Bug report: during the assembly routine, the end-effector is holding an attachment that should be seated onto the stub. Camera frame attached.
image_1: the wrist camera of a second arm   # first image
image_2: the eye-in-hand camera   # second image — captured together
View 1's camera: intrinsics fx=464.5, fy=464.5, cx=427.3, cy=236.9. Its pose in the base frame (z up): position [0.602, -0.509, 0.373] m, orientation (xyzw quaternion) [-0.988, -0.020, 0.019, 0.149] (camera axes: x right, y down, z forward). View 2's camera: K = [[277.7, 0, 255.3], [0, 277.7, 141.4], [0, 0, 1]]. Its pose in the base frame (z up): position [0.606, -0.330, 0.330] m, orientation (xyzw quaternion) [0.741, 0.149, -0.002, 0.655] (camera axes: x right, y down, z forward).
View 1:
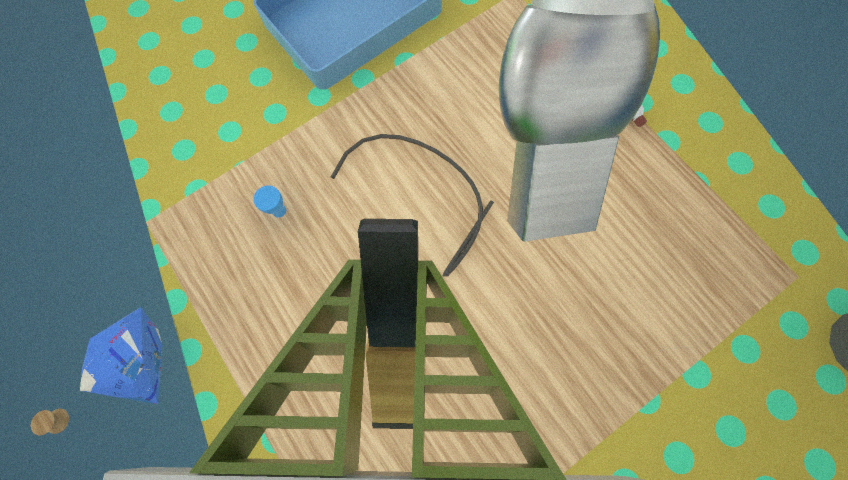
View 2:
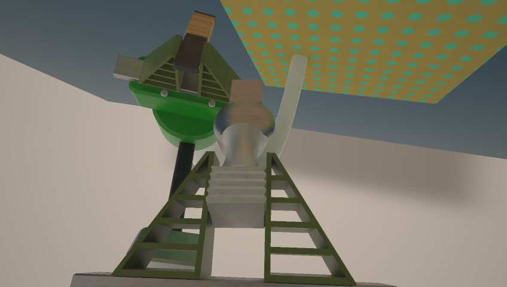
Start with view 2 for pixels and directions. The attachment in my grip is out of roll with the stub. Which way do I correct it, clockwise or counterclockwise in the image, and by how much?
Clockwise, by 16°.

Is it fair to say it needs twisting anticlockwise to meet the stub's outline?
No

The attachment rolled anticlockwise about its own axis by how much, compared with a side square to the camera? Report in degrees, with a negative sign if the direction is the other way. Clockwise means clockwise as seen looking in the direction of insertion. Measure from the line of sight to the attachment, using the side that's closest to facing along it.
6
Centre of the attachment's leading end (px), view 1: (550, 226)
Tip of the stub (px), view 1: (388, 221)
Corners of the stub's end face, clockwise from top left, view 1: (364, 218), (412, 219), (412, 224), (363, 224)
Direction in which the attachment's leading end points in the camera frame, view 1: [0.00, 0.82, 0.57]
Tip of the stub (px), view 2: (184, 68)
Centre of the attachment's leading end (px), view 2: (247, 86)
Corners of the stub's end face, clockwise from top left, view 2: (174, 64), (194, 69), (194, 73), (174, 68)
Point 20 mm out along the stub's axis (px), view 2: (175, 90)
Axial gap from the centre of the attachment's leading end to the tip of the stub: 0.2 mm
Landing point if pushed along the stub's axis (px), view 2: (247, 85)
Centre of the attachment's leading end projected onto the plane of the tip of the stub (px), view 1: (550, 226)
